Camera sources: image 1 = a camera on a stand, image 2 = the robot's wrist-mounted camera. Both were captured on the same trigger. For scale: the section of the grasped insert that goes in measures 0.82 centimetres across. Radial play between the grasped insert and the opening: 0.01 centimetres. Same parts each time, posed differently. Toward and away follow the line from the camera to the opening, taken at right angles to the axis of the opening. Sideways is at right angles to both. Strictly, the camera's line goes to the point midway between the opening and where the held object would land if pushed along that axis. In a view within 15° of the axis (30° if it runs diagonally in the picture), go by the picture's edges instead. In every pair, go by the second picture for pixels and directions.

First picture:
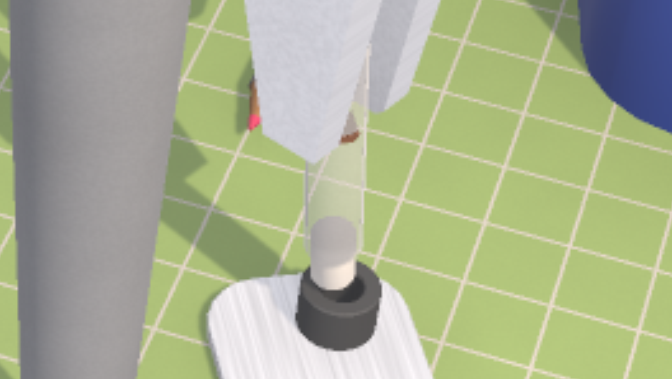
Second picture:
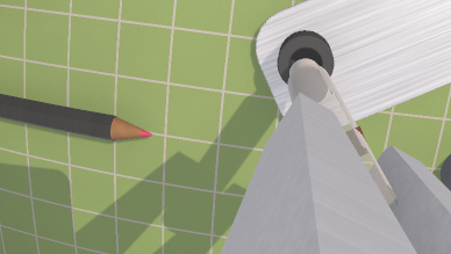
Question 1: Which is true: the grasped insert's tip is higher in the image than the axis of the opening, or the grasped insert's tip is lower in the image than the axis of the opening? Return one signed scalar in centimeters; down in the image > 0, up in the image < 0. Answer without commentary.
+0.19
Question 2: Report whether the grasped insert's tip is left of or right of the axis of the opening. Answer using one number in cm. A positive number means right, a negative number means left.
-0.03
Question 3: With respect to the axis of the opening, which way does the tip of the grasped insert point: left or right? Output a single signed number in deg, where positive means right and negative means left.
-7
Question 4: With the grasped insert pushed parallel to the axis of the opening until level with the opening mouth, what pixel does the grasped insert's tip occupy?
(304, 71)
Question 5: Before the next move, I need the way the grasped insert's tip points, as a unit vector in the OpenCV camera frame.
[-0.14, -0.27, 0.95]
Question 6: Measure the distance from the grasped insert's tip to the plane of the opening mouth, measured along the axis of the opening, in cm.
0.23 cm

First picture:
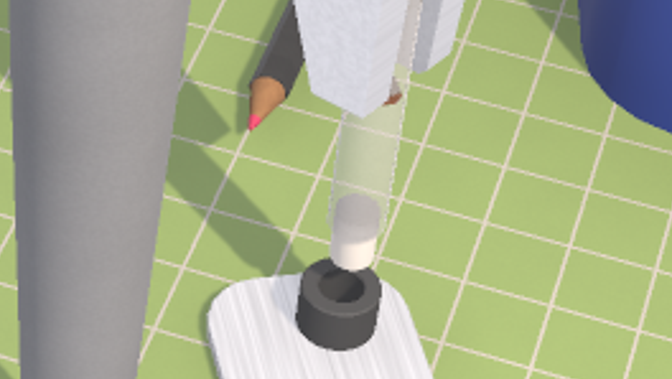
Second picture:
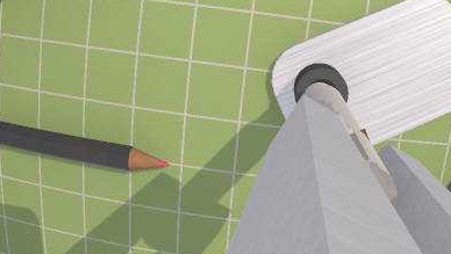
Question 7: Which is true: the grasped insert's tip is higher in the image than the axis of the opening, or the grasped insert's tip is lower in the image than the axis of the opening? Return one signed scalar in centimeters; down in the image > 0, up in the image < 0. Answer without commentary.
-0.09
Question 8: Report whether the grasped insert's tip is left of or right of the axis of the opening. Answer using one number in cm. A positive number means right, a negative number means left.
-0.13
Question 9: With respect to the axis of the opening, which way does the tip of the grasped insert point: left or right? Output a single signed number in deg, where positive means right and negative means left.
-1
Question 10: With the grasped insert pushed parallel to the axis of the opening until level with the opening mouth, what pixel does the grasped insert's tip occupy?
(317, 91)
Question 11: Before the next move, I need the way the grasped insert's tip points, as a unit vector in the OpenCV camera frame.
[-0.08, -0.14, 0.99]
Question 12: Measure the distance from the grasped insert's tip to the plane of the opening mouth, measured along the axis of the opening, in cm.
0.68 cm

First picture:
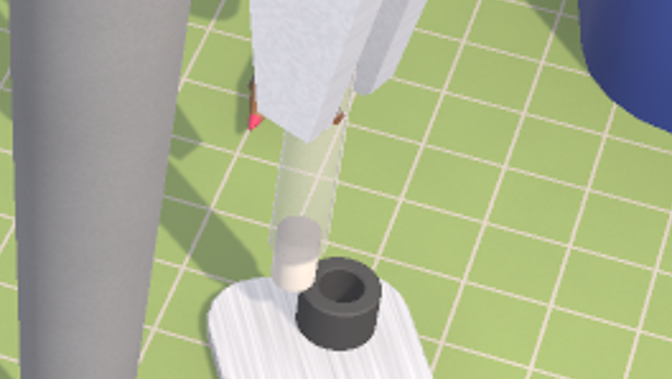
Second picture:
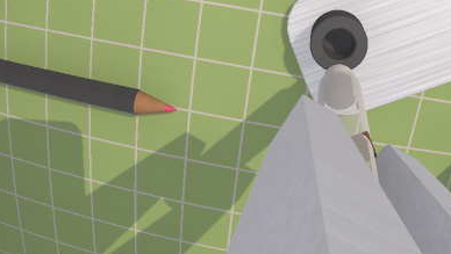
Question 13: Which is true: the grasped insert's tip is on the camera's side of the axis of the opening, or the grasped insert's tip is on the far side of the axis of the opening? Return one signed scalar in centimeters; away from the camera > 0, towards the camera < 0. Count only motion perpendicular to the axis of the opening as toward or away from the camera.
+0.90
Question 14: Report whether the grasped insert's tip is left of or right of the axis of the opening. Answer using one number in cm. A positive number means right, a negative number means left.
-0.12
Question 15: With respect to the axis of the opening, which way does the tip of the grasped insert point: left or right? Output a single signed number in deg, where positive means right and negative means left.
+1
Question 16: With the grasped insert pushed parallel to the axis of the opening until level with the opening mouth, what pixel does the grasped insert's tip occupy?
(338, 78)
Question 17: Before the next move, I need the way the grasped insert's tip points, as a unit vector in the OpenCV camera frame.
[0.03, -0.25, 0.97]
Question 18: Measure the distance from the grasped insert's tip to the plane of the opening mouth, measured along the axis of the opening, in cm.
0.02 cm

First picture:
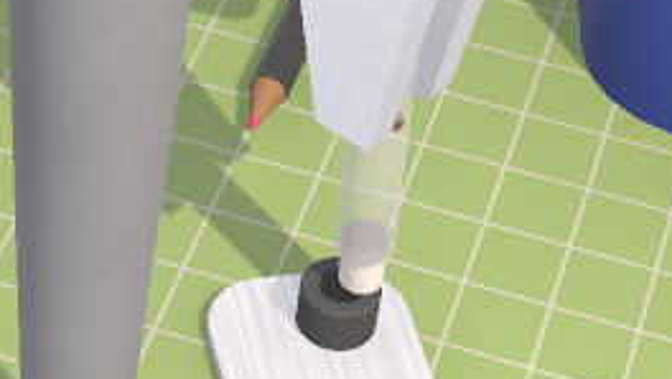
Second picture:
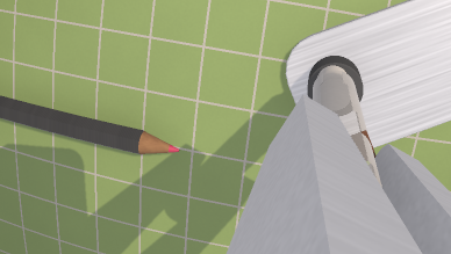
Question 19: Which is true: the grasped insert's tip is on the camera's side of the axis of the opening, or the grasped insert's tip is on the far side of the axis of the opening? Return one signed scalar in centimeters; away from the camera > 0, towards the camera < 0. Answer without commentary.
-0.34
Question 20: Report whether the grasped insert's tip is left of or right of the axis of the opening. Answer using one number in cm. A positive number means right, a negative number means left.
-0.05
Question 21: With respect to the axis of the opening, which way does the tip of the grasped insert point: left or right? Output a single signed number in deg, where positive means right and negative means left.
-1
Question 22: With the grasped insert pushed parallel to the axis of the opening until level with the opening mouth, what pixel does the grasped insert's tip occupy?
(332, 78)
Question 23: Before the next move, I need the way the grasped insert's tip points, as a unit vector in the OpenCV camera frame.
[0.00, -0.24, 0.97]
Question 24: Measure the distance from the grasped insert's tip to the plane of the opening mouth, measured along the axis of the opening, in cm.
0.16 cm

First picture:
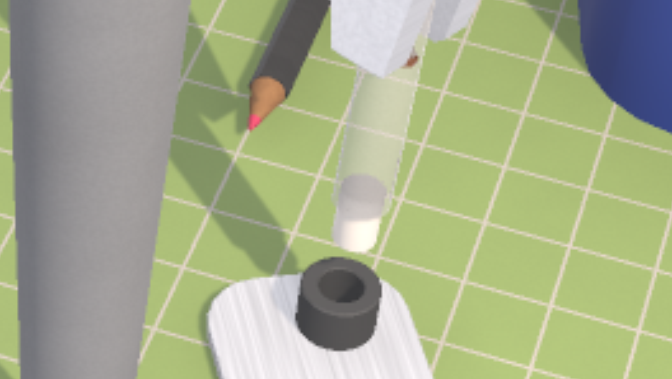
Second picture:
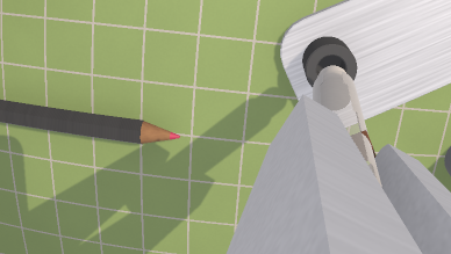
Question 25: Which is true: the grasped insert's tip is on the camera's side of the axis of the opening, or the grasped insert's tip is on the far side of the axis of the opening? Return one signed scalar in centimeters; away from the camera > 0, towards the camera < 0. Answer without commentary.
-0.12
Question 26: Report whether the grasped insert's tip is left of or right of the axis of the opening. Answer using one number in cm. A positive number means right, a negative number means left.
-0.09
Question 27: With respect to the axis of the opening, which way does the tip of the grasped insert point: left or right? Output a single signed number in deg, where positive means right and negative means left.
+5
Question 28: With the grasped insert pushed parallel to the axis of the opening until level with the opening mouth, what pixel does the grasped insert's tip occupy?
(327, 67)
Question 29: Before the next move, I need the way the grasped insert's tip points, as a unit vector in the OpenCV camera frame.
[0.00, -0.24, 0.97]
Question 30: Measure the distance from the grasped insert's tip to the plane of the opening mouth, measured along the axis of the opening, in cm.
1.12 cm

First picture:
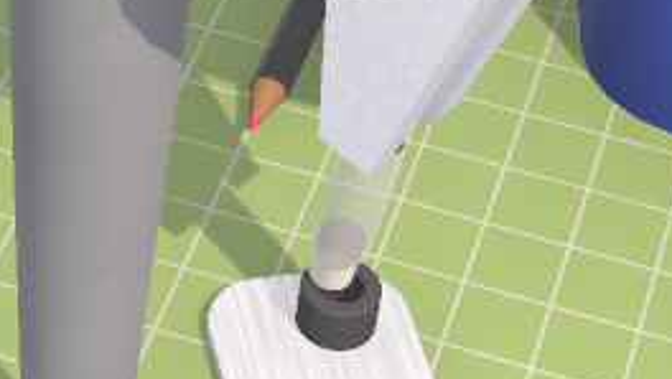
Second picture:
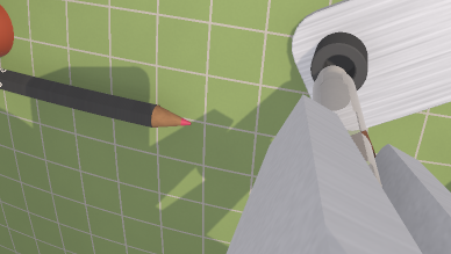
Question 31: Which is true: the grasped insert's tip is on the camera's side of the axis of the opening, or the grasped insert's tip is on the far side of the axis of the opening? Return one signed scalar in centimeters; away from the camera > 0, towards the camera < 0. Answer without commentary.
+0.26
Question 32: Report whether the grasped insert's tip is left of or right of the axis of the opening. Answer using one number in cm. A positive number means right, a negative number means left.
-0.11
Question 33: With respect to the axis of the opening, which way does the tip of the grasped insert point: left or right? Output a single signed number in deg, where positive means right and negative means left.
-5
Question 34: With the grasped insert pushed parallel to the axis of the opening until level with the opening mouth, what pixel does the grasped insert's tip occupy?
(333, 78)
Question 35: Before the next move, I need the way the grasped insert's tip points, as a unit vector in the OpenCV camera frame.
[0.00, -0.24, 0.97]
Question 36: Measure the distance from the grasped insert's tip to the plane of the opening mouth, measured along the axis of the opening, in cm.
0.09 cm
